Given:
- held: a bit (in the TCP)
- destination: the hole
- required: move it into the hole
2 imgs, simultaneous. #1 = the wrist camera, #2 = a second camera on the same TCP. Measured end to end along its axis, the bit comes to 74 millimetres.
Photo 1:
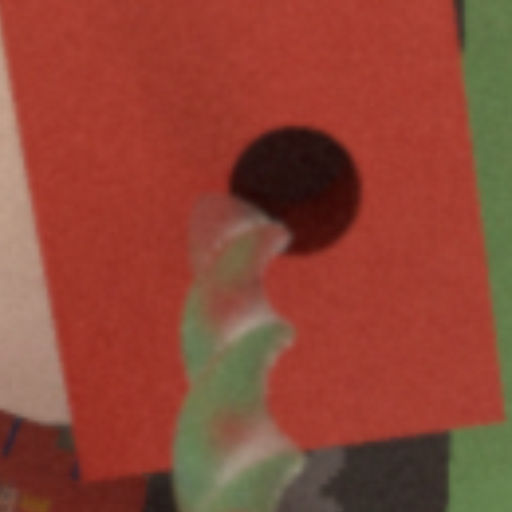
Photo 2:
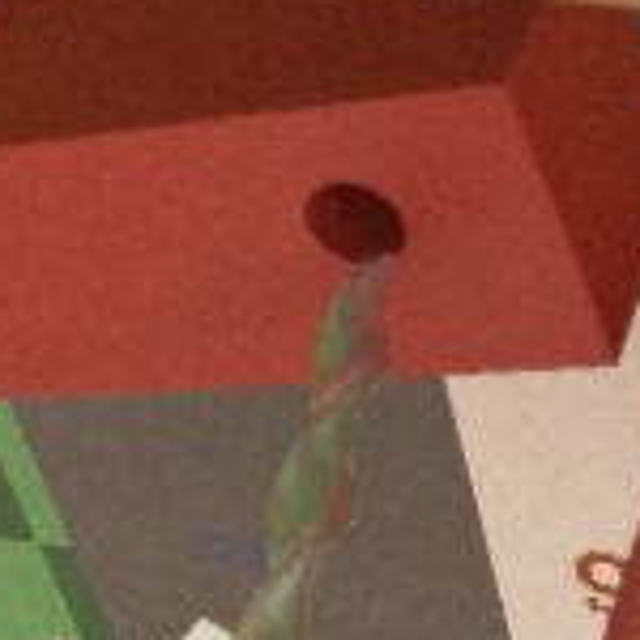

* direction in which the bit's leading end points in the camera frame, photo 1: [0.01, -0.49, 0.87]
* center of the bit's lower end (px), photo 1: (238, 223)
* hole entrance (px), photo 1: (295, 191)
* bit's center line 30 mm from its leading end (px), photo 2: (290, 593)
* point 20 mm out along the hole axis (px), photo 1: (304, 261)
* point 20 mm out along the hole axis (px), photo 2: (259, 417)
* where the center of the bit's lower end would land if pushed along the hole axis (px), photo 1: (238, 216)
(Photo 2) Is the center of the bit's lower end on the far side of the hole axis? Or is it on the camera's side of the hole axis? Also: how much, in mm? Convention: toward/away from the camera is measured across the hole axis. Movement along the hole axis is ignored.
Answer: far side, 2 mm
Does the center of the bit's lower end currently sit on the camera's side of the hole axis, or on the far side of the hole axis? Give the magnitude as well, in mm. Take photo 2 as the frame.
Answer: far side, 2 mm
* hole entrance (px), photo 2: (355, 224)
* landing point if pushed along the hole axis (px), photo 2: (383, 259)
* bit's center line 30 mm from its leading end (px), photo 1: (238, 450)
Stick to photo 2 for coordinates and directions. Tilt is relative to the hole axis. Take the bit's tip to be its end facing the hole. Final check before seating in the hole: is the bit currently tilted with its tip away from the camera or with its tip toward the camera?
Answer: It is tilted with its tip 4.7° away from the camera.
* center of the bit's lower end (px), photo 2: (374, 279)
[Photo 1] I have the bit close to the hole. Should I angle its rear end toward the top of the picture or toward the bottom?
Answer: Top
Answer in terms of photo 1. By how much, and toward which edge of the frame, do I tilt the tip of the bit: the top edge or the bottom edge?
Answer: 8.4° toward the bottom edge
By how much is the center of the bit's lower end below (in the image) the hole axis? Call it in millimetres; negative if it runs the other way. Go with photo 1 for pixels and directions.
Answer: 1
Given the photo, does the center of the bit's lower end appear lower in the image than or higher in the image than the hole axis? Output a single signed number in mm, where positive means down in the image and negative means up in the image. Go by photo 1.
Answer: 1
